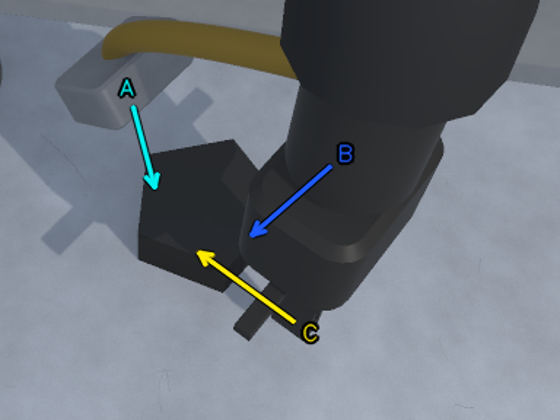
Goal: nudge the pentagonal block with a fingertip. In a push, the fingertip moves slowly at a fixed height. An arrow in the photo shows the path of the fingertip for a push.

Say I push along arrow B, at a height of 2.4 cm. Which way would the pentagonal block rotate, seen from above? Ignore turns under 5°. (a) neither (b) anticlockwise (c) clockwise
c
